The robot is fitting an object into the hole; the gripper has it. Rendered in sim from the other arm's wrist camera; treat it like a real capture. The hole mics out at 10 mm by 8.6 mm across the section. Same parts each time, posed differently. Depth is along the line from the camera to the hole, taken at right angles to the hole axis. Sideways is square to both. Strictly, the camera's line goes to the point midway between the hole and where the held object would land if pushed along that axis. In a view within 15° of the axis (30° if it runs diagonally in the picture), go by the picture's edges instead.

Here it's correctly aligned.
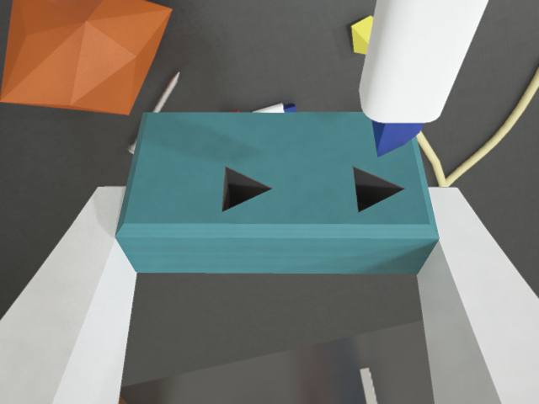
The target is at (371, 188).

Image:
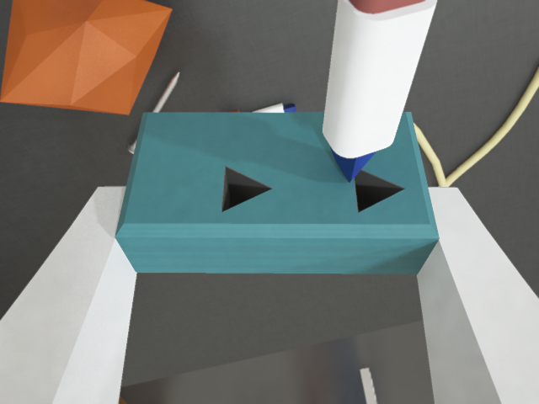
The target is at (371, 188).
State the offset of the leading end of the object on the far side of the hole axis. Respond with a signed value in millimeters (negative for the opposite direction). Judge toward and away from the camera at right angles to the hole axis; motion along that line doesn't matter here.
+2.7
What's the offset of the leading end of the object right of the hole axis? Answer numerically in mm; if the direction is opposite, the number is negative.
-4.6
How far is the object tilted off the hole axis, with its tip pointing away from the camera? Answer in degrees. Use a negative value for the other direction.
-1
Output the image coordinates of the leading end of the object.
(350, 170)
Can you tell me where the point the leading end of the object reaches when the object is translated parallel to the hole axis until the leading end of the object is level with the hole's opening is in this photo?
(349, 170)

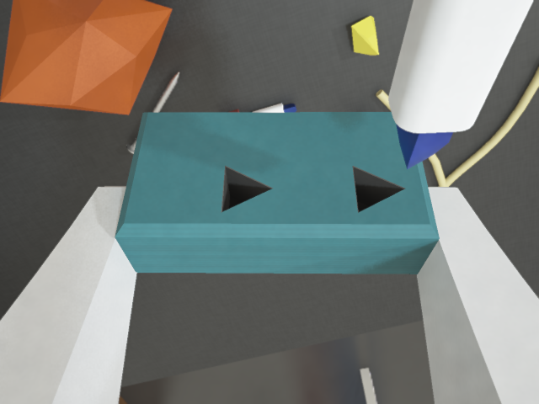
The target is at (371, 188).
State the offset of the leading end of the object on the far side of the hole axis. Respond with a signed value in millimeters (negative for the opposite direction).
-0.7
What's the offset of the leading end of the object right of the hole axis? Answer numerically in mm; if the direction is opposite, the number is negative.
+4.5
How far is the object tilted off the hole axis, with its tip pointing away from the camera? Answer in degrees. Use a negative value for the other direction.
-2
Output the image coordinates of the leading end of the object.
(413, 156)
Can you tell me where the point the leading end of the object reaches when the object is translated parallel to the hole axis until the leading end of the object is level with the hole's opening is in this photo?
(395, 199)

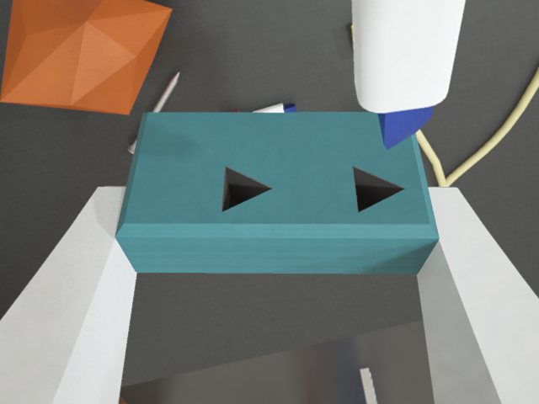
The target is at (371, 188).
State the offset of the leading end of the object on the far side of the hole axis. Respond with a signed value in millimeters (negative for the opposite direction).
-2.5
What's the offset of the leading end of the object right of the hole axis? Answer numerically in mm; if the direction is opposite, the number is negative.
+1.0
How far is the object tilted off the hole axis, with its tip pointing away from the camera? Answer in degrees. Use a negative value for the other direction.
+4
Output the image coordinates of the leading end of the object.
(395, 134)
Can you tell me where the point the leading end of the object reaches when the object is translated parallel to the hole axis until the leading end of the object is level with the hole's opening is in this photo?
(374, 201)

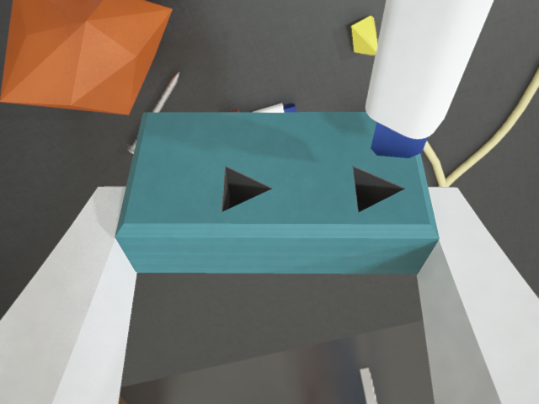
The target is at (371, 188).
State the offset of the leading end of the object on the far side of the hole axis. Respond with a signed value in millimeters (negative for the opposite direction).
+3.2
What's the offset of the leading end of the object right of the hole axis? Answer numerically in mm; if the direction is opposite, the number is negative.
+1.4
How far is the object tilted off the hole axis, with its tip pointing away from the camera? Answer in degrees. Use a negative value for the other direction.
+2
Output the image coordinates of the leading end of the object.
(392, 149)
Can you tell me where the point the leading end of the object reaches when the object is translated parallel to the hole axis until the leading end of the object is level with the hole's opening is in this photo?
(383, 177)

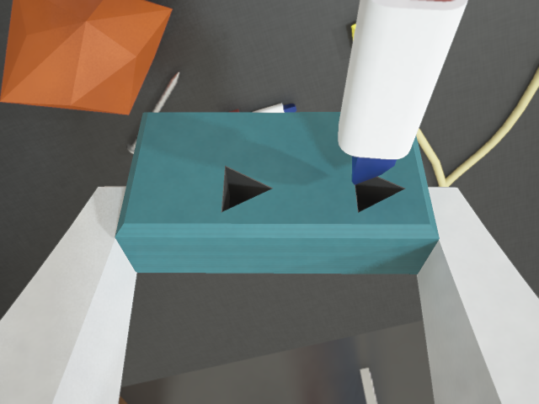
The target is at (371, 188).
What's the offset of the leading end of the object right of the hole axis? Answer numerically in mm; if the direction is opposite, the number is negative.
-2.1
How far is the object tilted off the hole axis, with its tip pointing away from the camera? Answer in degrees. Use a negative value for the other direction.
0
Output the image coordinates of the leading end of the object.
(363, 173)
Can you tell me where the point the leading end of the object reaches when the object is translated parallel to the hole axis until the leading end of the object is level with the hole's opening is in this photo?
(359, 187)

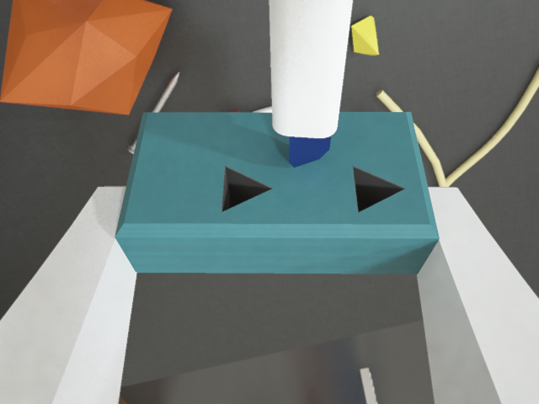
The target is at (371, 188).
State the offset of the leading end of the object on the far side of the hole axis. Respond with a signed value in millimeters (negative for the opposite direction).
+3.9
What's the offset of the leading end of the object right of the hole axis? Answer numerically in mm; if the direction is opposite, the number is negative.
-13.2
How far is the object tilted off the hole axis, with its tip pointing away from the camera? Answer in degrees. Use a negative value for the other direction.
-4
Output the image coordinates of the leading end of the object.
(303, 158)
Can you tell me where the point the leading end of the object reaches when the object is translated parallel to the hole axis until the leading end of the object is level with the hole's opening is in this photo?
(303, 159)

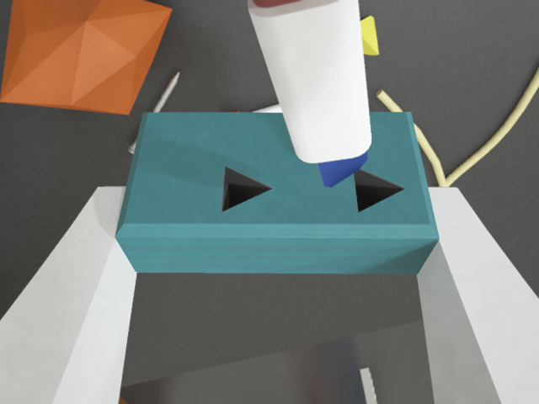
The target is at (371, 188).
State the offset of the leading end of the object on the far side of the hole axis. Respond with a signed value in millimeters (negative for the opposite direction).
-4.3
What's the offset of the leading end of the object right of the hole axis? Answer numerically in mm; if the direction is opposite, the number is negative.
-5.9
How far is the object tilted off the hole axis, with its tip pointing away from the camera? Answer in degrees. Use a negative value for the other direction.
+6
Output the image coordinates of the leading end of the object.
(339, 173)
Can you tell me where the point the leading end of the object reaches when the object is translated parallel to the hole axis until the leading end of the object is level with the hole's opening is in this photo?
(334, 199)
